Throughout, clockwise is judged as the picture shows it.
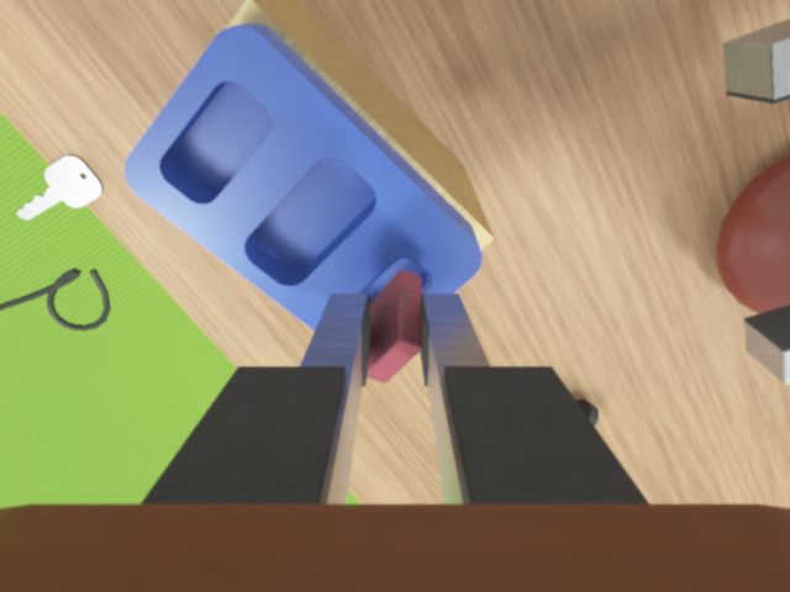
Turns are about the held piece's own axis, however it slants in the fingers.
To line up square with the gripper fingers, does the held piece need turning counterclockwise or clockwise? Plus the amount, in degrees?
30° counterclockwise

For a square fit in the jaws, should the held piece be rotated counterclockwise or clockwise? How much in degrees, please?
30° counterclockwise
